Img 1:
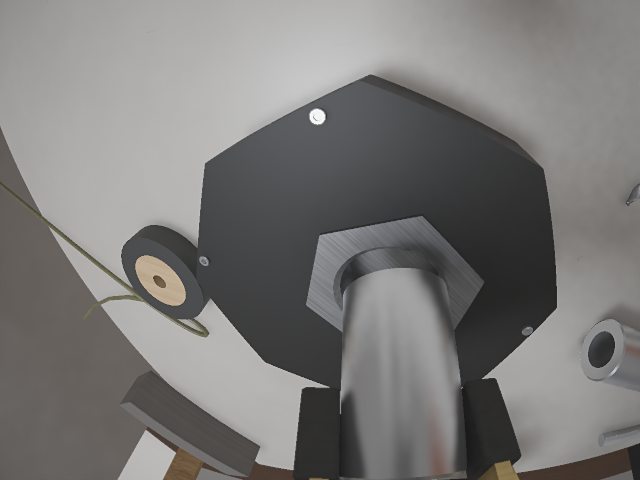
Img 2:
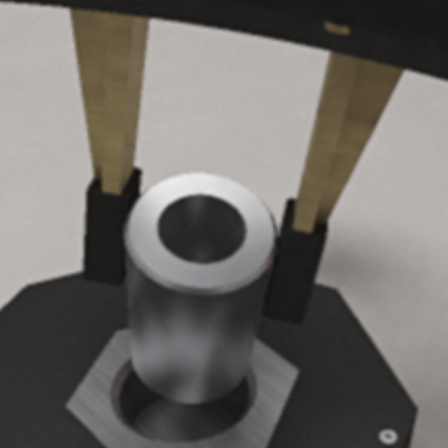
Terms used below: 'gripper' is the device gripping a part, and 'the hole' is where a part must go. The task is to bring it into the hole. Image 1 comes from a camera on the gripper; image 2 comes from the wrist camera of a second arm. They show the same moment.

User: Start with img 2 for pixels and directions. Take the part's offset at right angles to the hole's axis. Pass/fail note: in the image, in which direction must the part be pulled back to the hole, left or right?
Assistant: Left

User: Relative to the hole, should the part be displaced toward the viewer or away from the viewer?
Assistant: Toward the viewer

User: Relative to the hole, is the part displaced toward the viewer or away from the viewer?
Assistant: Away from the viewer

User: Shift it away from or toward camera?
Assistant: Toward

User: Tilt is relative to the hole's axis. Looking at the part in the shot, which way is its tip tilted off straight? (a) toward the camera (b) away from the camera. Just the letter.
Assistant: b

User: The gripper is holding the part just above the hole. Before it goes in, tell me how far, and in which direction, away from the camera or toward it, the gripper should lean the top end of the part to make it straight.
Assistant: 20 degrees, away from the camera

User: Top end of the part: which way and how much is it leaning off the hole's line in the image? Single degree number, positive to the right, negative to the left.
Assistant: 5°

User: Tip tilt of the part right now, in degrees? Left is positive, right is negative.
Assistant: +5°

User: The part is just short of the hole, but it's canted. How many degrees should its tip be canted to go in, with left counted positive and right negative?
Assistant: -5°
